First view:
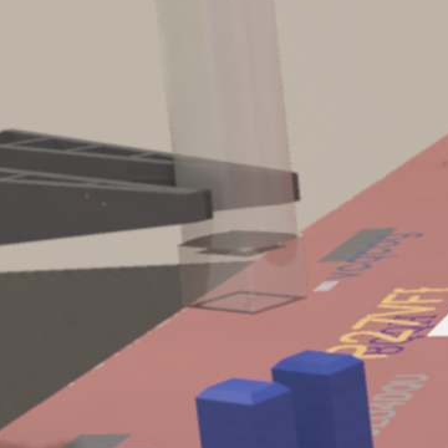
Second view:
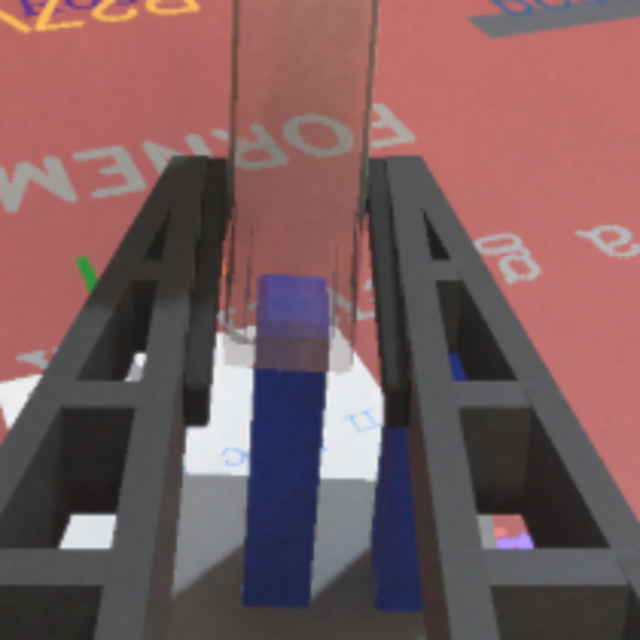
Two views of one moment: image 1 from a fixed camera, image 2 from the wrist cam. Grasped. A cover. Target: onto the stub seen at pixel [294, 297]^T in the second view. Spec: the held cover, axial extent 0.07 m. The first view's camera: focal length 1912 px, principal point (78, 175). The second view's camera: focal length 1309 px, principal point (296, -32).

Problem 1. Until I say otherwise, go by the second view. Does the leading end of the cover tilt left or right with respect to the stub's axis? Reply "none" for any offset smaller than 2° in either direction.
none

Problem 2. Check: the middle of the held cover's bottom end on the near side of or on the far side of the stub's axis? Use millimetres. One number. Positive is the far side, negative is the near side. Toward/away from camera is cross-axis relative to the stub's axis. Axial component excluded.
-16.5

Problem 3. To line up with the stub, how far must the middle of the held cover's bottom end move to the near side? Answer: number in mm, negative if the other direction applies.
-16.5

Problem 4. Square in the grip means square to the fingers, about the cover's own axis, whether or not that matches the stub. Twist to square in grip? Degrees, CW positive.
-2°

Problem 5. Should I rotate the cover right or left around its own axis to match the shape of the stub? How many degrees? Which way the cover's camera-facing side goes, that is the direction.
2° right

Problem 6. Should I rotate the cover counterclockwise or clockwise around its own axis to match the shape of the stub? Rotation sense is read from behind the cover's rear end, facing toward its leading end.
Counterclockwise
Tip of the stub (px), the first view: (316, 356)
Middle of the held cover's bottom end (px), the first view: (246, 302)
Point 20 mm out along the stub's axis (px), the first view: (303, 247)
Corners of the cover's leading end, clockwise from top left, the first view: (181, 307), (239, 290), (312, 296), (254, 315)
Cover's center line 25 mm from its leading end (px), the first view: (232, 169)
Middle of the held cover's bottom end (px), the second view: (290, 321)
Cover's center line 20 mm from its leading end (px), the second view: (296, 184)
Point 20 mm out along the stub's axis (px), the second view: (302, 174)
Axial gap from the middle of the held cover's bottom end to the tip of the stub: 8.8 mm
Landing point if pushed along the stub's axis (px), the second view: (286, 377)
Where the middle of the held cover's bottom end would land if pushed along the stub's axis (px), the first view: (252, 348)

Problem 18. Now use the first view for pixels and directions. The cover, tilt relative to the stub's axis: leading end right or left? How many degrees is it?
1° left
